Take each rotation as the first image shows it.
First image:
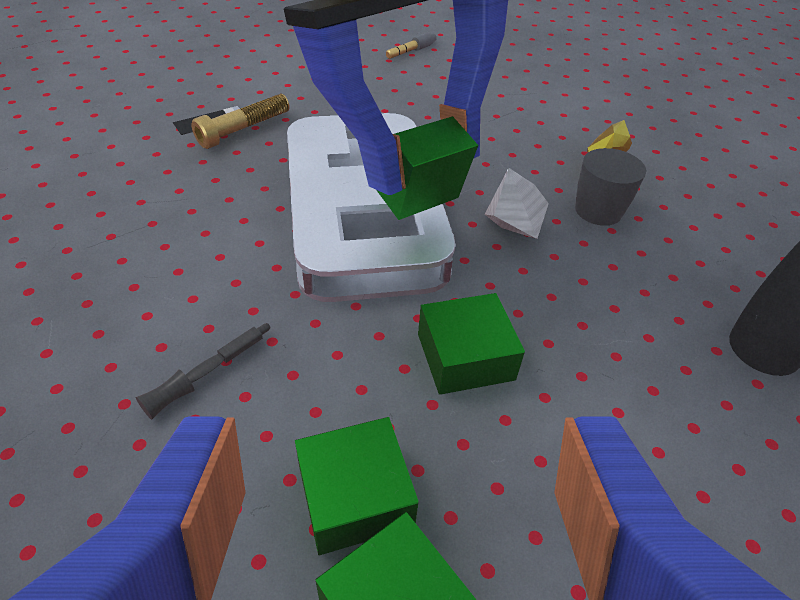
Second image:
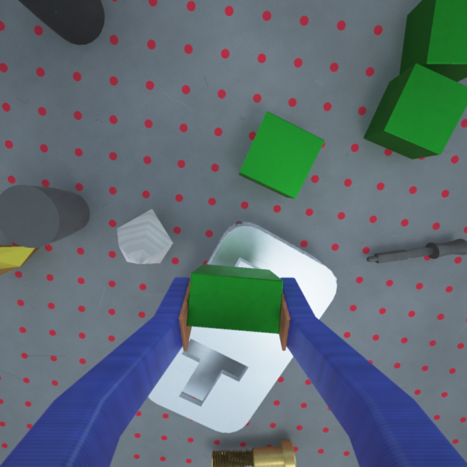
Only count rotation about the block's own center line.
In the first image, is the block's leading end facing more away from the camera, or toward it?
away

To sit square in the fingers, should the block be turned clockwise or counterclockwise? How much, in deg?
4.8° counterclockwise

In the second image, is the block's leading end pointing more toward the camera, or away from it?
away

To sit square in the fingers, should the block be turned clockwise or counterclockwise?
counterclockwise
